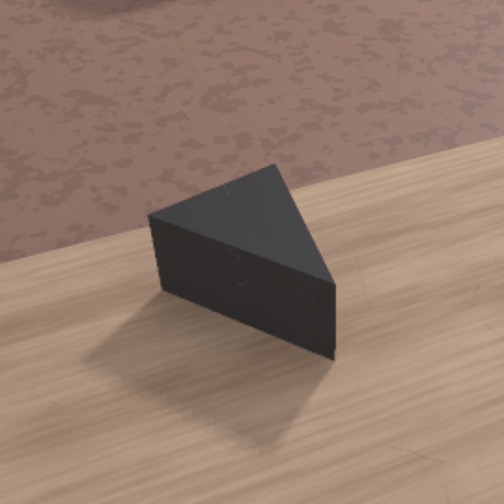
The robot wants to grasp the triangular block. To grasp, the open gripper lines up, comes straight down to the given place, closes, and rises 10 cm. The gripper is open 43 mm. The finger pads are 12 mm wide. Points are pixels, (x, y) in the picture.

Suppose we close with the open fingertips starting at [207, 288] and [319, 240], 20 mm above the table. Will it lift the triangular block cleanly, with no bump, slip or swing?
Yes
